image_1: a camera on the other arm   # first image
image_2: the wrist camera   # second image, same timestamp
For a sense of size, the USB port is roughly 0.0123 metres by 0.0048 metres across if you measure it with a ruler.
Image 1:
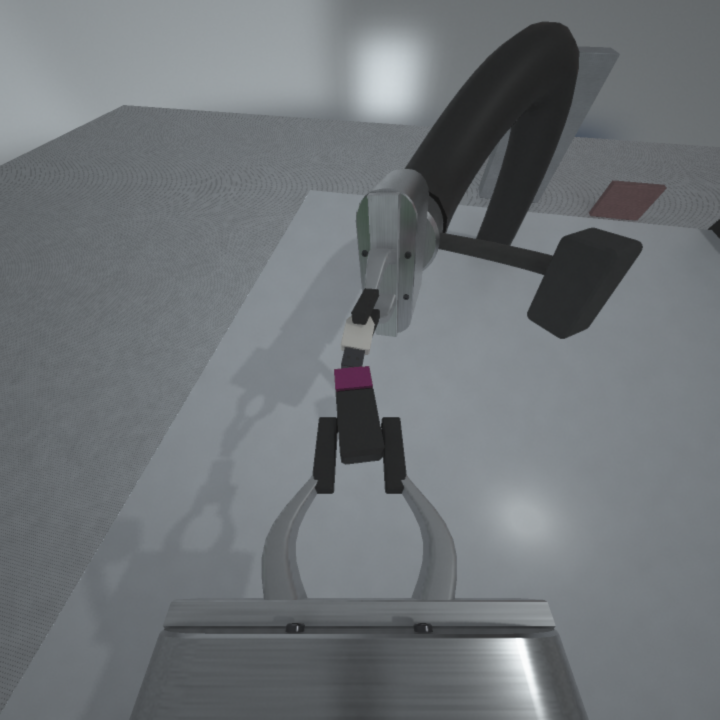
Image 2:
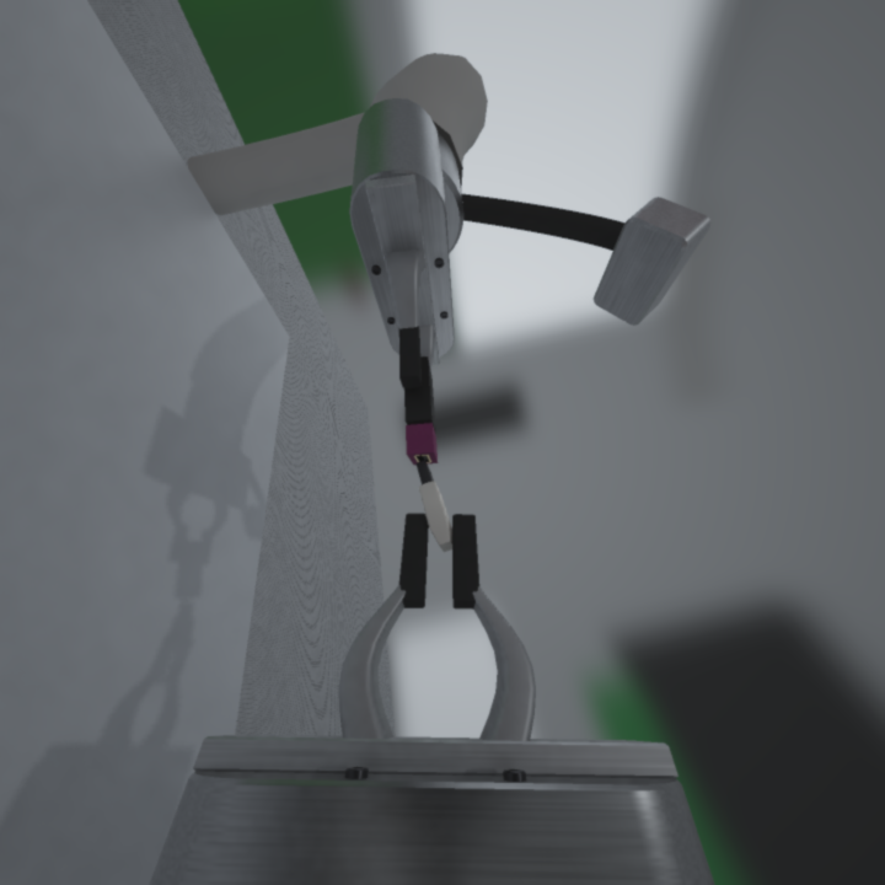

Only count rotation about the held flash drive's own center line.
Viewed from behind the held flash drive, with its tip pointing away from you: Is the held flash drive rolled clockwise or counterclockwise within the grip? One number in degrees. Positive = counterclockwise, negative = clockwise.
+11
